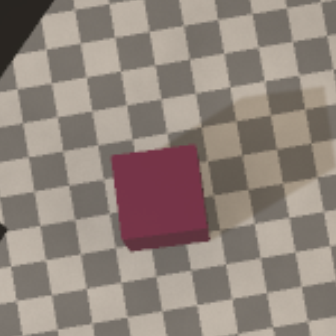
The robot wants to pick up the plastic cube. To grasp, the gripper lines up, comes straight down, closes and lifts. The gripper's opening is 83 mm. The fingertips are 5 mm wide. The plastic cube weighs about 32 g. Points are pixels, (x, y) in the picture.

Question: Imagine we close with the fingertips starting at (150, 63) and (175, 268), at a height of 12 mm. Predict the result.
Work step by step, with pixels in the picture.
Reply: Way in: clear.
The fingers overlap it by 21 mm from their tips.
Width at the pads: 32 mm
Once gripped, the pads press on it head-on.
Weight: about 32 g
Center of mass: (162, 199), 2 mm horizontally from the middle of where it's gripped
The pads can hold that.
Answer: It's held firmly, and lifts cleanly.
